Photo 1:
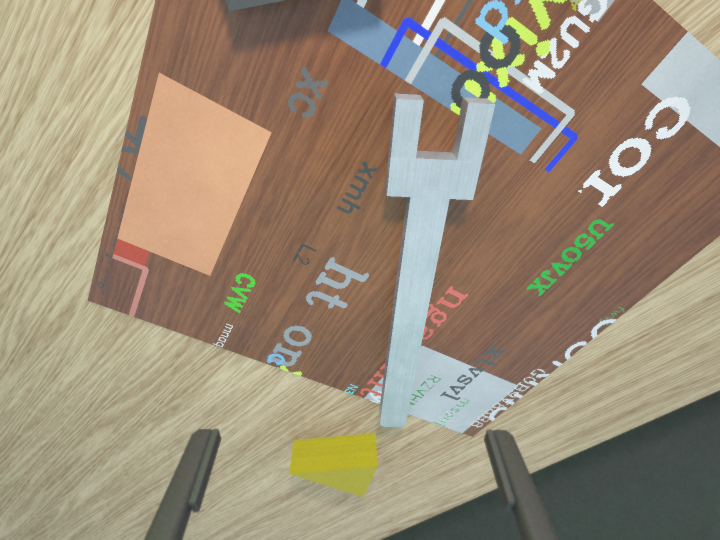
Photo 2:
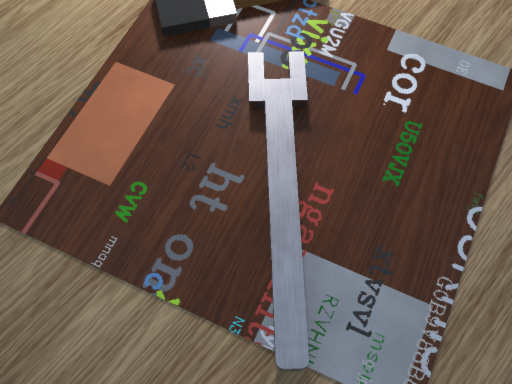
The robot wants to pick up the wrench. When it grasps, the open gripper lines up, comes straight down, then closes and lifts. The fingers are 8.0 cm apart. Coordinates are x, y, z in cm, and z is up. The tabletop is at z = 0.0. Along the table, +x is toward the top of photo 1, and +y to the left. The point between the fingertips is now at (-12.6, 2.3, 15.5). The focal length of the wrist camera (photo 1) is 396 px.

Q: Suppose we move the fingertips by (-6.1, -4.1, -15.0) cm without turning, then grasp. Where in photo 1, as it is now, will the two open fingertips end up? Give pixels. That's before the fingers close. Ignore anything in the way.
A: (356, 289) and (470, 290)

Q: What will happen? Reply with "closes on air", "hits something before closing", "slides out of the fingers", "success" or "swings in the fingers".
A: success

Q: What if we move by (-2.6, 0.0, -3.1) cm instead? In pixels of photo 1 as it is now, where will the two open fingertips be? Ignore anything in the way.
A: (255, 400) and (452, 401)

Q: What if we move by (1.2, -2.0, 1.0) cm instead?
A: (274, 441) and (576, 442)

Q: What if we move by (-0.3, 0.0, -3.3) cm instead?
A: (247, 357) and (459, 359)

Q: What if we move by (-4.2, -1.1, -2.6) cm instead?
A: (285, 436) and (477, 436)

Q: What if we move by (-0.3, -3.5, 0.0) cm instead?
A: (335, 437) and (594, 437)

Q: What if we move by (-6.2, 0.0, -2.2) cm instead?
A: (262, 472) and (446, 472)

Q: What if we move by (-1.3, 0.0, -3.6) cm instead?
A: (252, 368) and (454, 369)

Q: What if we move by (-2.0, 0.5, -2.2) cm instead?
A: (233, 410) and (445, 410)
